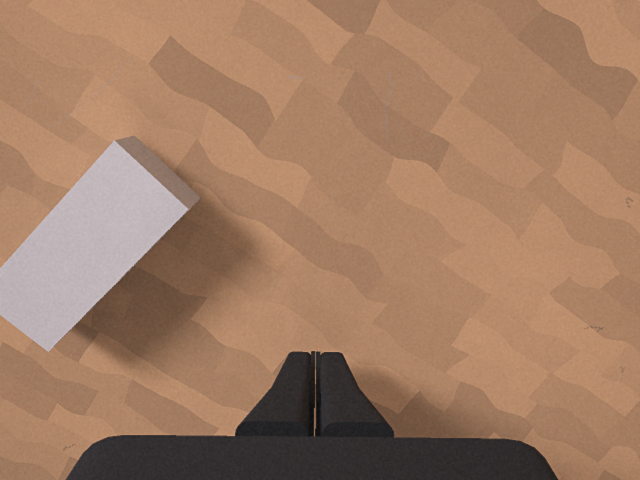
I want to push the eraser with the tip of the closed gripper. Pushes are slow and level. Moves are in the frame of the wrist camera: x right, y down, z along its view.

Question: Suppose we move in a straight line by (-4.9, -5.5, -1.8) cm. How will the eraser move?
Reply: It slides, and turns counterclockwise by about 40° (seen from above).

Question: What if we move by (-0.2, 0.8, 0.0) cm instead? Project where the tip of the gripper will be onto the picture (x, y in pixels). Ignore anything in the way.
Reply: (307, 394)

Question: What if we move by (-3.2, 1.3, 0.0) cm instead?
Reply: (206, 411)

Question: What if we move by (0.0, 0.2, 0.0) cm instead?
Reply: (315, 373)
